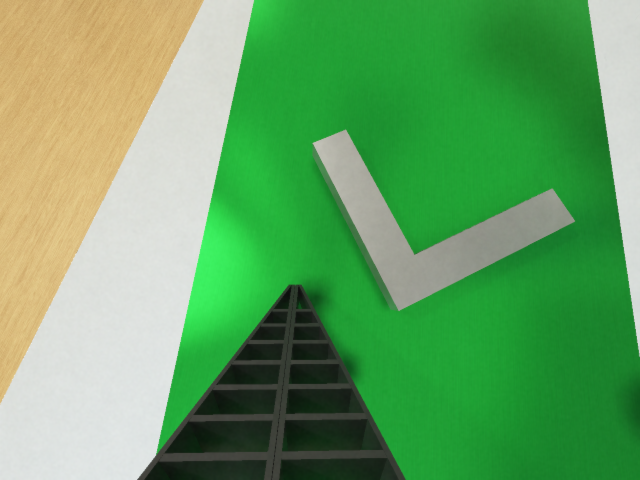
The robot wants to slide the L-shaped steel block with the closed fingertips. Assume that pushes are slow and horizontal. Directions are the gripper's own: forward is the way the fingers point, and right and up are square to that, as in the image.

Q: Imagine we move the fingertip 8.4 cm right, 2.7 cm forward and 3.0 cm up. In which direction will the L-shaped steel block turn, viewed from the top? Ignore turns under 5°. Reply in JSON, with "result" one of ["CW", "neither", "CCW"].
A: {"result": "neither"}

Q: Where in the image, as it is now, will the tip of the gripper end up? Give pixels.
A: (433, 225)

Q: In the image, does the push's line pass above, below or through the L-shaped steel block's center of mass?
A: Through it

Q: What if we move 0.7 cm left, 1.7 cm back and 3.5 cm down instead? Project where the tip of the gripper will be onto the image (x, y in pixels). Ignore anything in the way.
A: (283, 358)
